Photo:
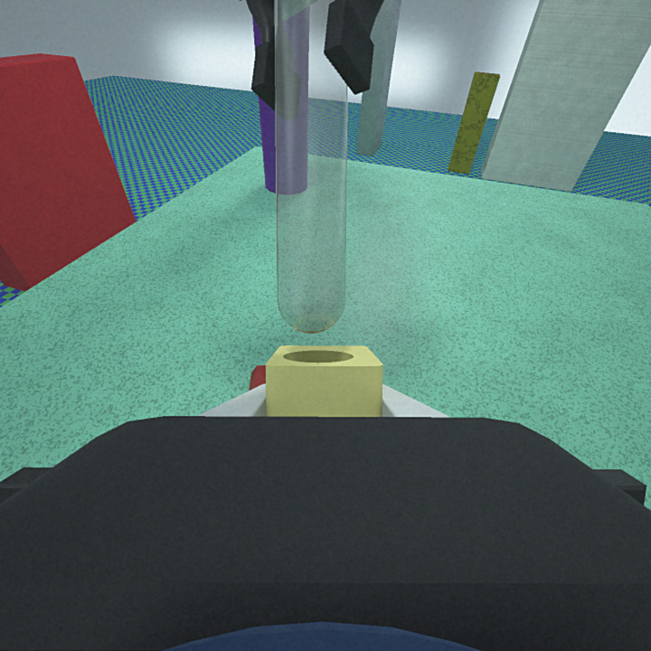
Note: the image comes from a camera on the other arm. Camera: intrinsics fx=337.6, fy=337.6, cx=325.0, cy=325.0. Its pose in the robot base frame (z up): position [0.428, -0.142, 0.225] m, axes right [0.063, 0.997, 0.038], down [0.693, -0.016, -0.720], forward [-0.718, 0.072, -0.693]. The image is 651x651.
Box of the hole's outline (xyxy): [283, 350, 353, 362]
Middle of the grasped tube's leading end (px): (311, 332)
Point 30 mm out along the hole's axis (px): (318, 273)
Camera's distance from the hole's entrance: 12.4 cm
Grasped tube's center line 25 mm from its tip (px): (311, 264)
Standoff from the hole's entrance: 8 mm
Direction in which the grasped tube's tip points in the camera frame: [0.00, 1.00, 0.09]

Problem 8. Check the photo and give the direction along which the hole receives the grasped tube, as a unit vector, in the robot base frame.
[0.63, -0.02, -0.78]
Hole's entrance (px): (318, 355)
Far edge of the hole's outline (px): (318, 350)
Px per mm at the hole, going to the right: 2.7
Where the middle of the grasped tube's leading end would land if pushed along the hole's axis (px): (311, 354)

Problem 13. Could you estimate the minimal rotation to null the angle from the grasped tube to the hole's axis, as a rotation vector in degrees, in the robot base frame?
[0, 0, 0]
